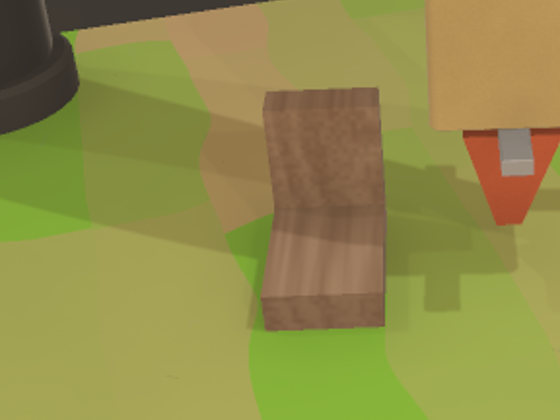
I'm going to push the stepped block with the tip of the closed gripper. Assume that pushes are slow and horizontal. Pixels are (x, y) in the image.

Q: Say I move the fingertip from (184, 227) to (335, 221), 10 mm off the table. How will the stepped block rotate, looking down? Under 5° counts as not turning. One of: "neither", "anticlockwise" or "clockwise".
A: clockwise
